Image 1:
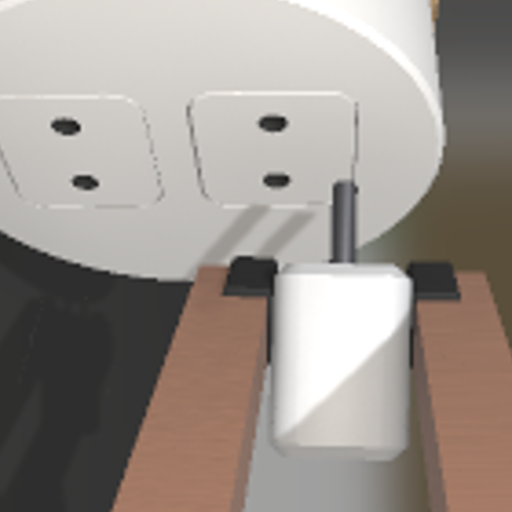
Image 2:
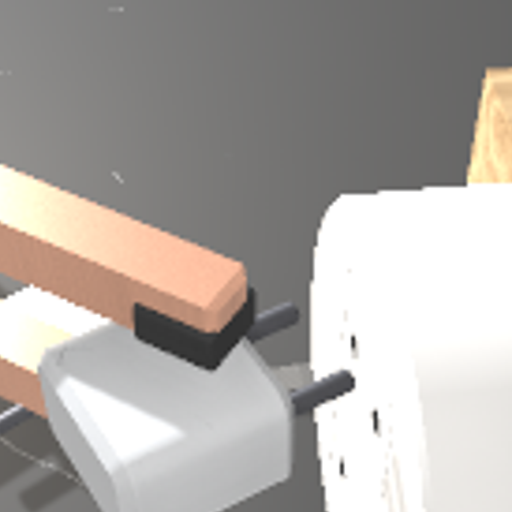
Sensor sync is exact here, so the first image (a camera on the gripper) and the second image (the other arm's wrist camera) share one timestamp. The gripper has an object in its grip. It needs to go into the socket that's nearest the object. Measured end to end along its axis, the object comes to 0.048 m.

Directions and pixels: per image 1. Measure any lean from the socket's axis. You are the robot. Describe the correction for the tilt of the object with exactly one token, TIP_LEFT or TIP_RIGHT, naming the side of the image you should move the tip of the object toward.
TIP_LEFT
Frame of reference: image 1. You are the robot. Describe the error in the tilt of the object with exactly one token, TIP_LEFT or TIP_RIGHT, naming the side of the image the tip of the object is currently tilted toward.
TIP_RIGHT
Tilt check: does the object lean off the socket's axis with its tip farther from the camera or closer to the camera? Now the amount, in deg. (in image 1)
21° closer
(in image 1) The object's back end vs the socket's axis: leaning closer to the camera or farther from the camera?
Farther
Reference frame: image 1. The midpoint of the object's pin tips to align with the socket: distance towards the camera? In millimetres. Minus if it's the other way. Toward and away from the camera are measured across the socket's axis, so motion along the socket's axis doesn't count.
0.3
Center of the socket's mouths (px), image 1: [274, 153]
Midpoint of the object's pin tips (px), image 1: [344, 193]
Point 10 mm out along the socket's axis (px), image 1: [274, 198]
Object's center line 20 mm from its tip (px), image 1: [341, 301]
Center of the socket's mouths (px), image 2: [365, 384]
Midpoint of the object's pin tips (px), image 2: [322, 344]
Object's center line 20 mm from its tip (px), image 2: [225, 388]
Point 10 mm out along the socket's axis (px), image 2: [313, 389]
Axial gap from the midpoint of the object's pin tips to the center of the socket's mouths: 9.0 mm
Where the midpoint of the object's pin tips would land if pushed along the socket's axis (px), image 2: [370, 338]
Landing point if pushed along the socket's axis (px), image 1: [342, 153]
